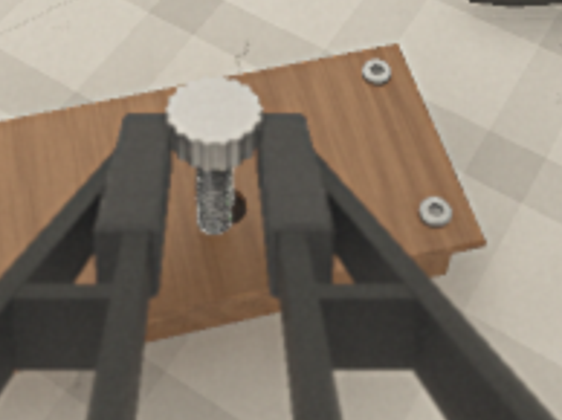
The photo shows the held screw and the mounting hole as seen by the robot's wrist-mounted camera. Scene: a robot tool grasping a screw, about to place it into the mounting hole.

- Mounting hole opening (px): (225, 206)
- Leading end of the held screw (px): (214, 221)
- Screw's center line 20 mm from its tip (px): (214, 115)
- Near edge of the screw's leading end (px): (214, 235)
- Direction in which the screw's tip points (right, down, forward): [0.00, 0.81, 0.58]
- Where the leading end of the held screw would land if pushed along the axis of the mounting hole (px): (214, 228)
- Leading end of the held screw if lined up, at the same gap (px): (224, 199)
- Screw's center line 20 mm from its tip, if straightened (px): (211, 138)
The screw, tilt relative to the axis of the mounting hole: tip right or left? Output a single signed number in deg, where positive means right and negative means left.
-1
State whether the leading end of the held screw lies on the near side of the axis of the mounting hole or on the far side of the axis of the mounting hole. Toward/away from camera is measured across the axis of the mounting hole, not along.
Near side
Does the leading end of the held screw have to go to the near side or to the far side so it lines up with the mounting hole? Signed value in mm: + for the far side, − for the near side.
3
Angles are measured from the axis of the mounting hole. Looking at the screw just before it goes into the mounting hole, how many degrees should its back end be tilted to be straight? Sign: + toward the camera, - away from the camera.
+10°
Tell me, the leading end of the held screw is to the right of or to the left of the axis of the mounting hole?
Left
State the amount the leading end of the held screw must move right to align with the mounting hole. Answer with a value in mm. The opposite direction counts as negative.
2
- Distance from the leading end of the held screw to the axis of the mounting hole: 4 mm
